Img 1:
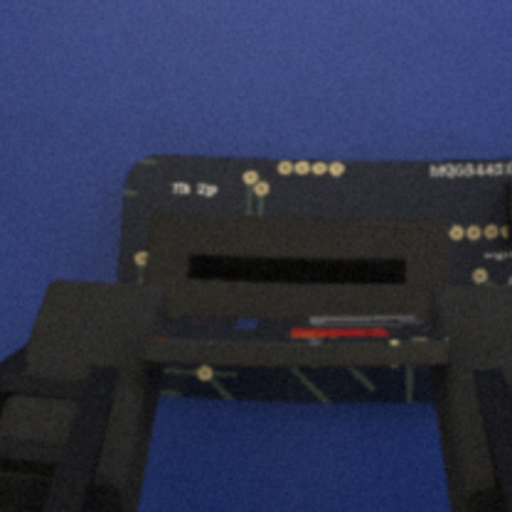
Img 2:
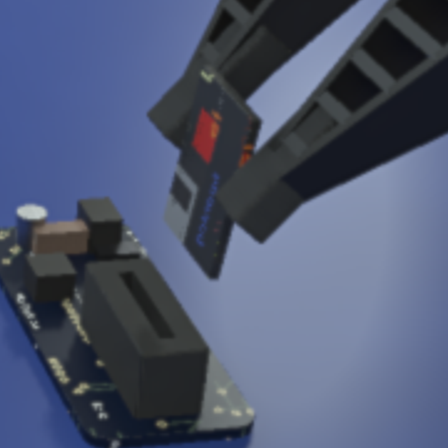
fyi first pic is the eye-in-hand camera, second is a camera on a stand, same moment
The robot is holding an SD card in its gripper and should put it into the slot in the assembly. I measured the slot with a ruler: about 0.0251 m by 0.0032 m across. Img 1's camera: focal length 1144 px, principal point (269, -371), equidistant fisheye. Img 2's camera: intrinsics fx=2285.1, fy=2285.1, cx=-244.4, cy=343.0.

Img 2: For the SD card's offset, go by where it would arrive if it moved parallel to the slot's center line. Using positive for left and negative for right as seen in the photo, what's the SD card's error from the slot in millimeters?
-6.7 mm
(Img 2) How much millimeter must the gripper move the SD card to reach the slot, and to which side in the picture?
6.7 mm to the left
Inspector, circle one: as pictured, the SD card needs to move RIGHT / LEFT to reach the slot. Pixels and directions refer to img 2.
Left
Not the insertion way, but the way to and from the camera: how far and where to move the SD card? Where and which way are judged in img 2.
3.3 mm closer to the camera
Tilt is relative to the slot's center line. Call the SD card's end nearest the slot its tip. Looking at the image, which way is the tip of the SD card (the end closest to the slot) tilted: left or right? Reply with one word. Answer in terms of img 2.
left
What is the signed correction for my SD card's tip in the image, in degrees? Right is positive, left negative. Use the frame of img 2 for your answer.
7.1°
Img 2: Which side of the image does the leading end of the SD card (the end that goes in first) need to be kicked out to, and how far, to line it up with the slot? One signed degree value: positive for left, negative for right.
-7.1°
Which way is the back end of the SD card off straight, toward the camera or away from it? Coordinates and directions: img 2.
Away from the camera, by 3.9°.
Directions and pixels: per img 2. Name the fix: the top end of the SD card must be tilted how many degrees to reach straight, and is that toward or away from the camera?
3.9 degrees toward the camera
